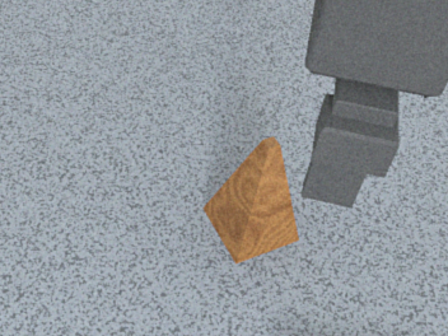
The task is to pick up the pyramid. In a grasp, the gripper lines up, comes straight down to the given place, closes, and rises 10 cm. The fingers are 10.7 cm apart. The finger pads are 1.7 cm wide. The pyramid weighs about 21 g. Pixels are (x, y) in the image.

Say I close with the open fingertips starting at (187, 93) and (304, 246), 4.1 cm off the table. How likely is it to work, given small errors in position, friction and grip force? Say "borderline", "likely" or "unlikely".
likely
